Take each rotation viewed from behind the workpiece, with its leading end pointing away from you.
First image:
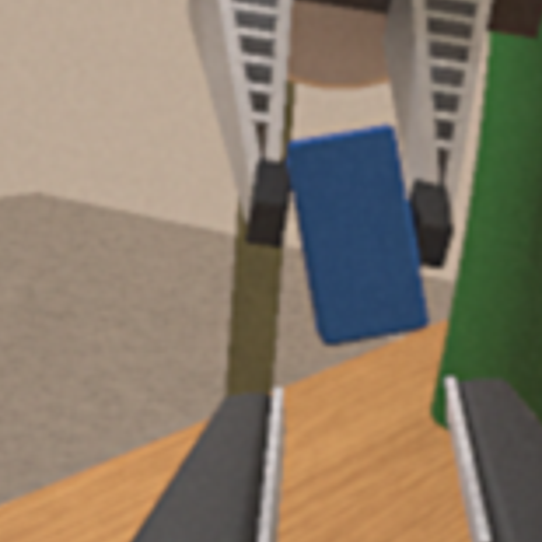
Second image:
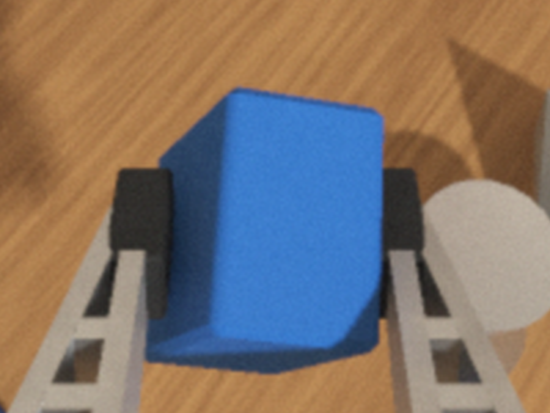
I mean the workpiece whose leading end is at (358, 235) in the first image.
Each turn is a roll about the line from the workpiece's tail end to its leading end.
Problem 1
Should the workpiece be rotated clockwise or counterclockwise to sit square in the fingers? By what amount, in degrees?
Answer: Counterclockwise, 17.6°
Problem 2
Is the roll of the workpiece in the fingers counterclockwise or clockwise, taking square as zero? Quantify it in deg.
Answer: Clockwise, 17.6°
